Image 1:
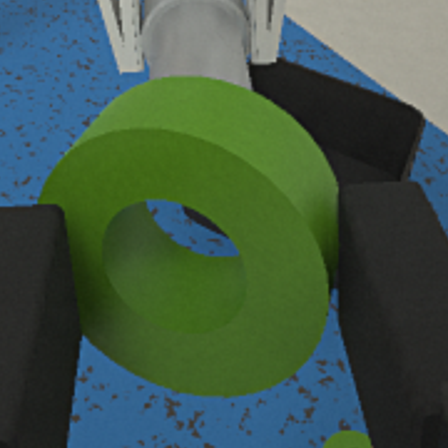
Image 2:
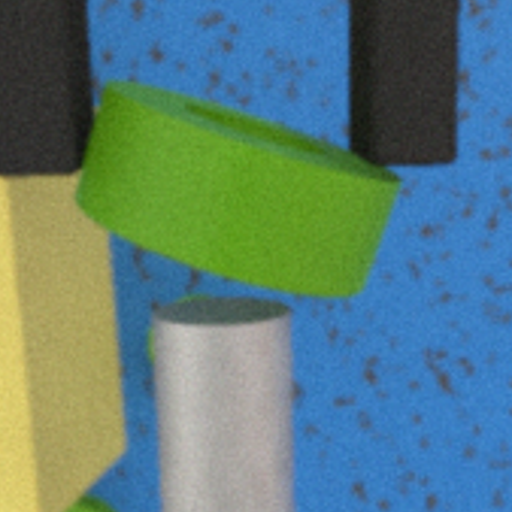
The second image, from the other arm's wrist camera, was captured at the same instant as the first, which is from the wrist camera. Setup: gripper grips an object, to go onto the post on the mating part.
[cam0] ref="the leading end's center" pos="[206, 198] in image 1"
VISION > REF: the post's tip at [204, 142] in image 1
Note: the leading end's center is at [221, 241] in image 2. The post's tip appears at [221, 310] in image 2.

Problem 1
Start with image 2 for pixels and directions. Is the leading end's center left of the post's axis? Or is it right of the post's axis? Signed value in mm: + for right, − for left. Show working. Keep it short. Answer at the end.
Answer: Leading end at [221, 241], post at [221, 310]
Gap along the axis ≈ 6.4 mm
Pushed straight on, it lands at [223, 304]
Its miss has a component of 2.3 px right
Scale that way ≈ 9.96 px/mm
Offset = 2.3 / 9.96 = 0.2 mm
Answer: 0.2
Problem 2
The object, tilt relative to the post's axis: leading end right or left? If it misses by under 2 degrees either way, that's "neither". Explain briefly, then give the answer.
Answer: Leading end at [221, 241]
10 mm back along its center line: [251, 145]
If it were straight, that would be at [217, 140]
The difference has a component of 33.5 px right
At about 10.21 px/mm, that's 33.5 / 10.21 = 3.3 mm
Its rear end leans asin(3.3 / 10) = 19° that way, so its leading end points left
Answer: left
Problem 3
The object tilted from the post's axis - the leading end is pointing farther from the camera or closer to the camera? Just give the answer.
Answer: farther
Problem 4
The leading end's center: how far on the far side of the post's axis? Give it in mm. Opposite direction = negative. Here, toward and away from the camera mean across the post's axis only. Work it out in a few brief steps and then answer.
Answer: Image 2: leading end at [221, 241], post at [221, 310]
Image 1: leading end at [206, 198], post at [204, 142]
Let g be the gap along the axis, d the offset away from image 2's camera, and s the offset to the right in image 2
s ≈ 0.2 mm
In image 2 it looks 6.9 mm out along the axis: 0.98 g + 0.21 d = 6.9
In image 1 it looks 6.0 mm out along the axis: 0.56 g + 0.83 d - 0.01 s = 6.0
Solving: g = 6.4 mm, d = 2.9 mm
Answer: 2.9
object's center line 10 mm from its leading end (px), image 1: [177, 257]
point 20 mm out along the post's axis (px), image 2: [213, 104]
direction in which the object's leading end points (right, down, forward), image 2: [-0.31, 0.91, 0.27]
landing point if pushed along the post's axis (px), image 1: [203, 163]
